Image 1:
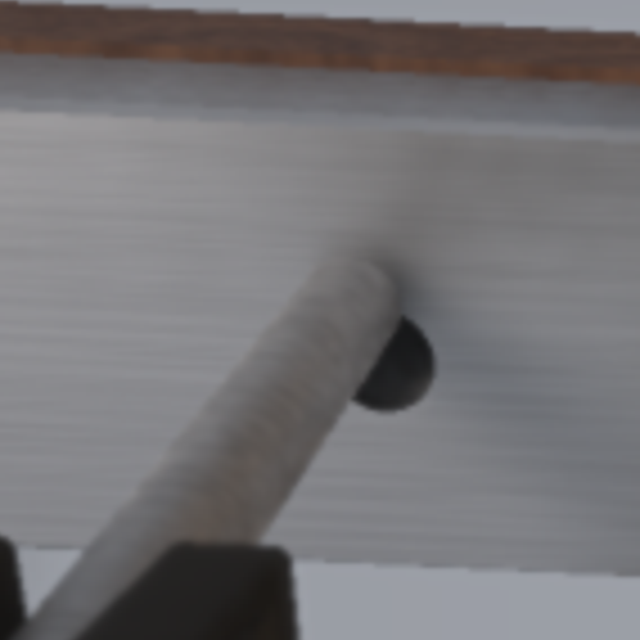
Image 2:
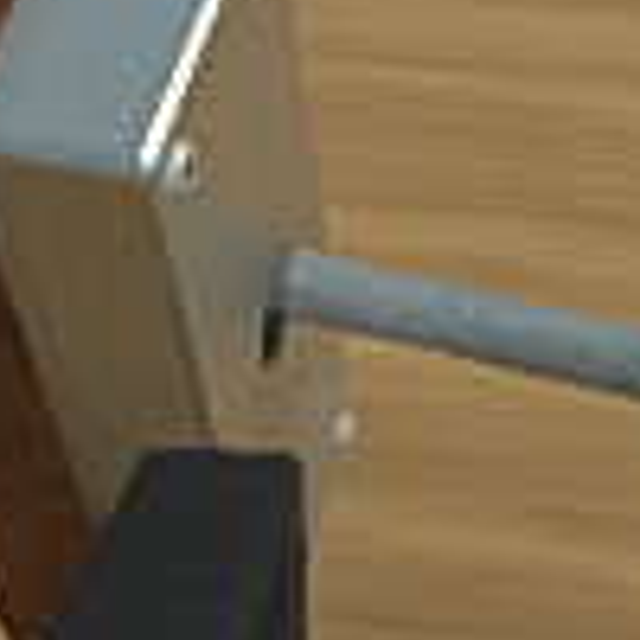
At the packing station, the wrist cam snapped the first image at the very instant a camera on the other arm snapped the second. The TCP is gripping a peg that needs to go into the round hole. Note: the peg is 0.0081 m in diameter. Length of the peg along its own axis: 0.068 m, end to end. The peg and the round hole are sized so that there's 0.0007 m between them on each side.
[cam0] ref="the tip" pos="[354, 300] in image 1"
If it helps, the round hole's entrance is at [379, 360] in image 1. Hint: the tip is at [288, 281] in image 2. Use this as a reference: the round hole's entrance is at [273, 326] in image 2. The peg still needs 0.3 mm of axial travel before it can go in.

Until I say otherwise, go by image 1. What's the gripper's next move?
Swing the peg's tail end 3 degrees up in the image, pivoting on its tip. Move the peg 1.3 mm right and 5.4 mm down in the image. Then guide it straight in.
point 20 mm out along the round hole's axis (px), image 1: [315, 454]
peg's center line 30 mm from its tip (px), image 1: [237, 463]
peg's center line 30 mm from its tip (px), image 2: [539, 340]
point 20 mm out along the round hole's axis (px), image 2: [443, 359]
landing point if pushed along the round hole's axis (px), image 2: [285, 281]
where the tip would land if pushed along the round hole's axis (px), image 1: [355, 299]

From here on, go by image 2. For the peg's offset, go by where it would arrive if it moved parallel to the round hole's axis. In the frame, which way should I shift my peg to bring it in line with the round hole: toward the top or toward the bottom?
bottom
